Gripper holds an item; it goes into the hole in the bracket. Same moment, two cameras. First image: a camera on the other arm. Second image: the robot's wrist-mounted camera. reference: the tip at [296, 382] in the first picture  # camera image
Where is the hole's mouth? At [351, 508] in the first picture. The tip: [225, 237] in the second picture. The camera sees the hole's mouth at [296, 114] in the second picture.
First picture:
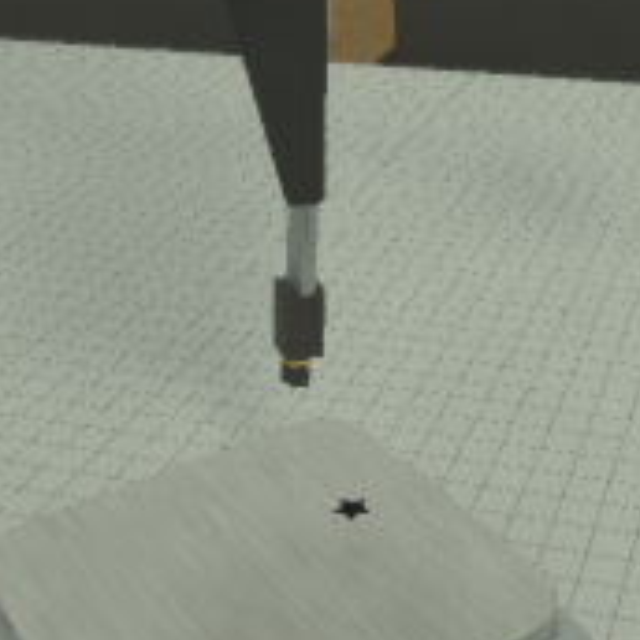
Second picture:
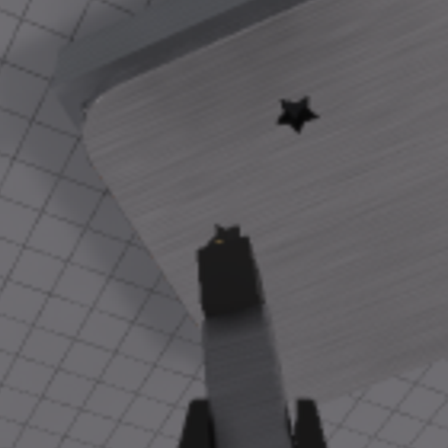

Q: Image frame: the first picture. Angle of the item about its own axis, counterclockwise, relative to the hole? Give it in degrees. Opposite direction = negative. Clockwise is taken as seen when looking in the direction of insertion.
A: -10
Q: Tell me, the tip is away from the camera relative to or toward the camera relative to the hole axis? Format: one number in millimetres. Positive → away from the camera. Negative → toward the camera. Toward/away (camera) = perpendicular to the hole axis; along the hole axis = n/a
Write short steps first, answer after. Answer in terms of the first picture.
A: The first picture: tip at [296, 382], hole at [351, 508]
The second picture: tip at [225, 237], hole at [296, 114]
Let g be the gap along the axis, d the offset away from the first picture's camera, and s the offset to the right in the first picture
s ≈ -8.3 mm
In the first picture it looks 24.4 mm out along the axis: 0.81 g + 0.58 d + 0.01 s = 24.4
In the second picture it looks -13.6 mm across the axis (right is positive): -0.97 d + 0.25 s = -13.6
Solving: g = 21.7 mm, d = 11.9 mm
Final answer: +11.9
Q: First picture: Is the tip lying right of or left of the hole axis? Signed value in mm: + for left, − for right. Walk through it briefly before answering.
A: Tip at [296, 382], hole at [351, 508]
Gap along the axis ≈ 21.5 mm
Pushed straight in, it lands at [305, 477]
Its miss has a component of 43.6 px left
Scale that way ≈ 5.25 px/mm
Offset = 43.6 / 5.25 = 8.3 mm
Final answer: +8.3
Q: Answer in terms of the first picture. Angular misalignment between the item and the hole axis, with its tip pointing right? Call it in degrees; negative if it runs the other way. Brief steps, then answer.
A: Tip at [296, 382]
30 mm back along its center line: [302, 234]
If it were straight, that would be at [282, 234]
The difference has a component of 19.6 px right
At about 5.75 px/mm, that's 19.6 / 5.75 = 3.4 mm
Its rear end leans asin(3.4 / 30) = 7° that way, so its tip points left
Final answer: -7
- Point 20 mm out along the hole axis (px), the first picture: [345, 418]
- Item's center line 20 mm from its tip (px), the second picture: [236, 318]
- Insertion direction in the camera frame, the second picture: [-0.07, -0.50, 0.86]
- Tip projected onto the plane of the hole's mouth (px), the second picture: [219, 156]
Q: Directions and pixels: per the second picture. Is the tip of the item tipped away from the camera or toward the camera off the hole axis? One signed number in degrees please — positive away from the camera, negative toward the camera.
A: +6
